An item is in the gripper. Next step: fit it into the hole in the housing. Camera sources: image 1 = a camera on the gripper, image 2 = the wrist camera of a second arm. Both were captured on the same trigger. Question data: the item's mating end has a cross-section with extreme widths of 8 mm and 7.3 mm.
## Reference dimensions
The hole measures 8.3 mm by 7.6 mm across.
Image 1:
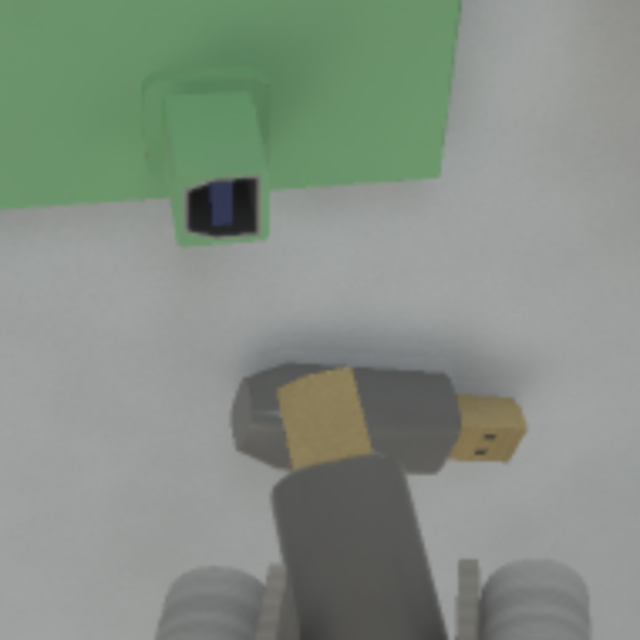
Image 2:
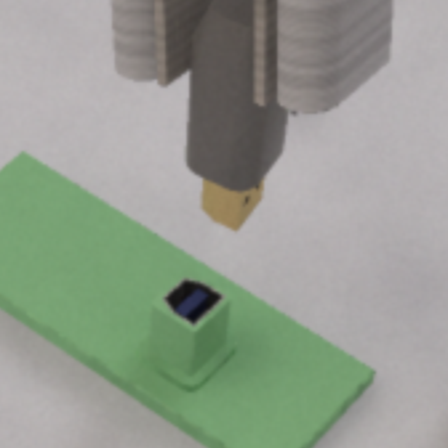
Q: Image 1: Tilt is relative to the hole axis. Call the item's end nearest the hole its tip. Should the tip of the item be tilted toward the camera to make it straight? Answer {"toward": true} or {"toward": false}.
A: {"toward": false}
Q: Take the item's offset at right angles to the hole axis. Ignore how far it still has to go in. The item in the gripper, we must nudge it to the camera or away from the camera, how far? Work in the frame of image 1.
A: To the camera, 0.9 mm.
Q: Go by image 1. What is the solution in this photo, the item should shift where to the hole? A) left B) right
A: A
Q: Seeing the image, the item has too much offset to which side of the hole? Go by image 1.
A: The right
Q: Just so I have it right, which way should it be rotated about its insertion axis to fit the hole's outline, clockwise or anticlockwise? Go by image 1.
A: Clockwise
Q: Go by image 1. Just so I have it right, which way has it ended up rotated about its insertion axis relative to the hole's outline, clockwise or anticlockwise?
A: Anticlockwise
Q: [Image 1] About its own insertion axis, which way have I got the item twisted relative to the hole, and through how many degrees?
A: Counterclockwise, through 7 degrees.
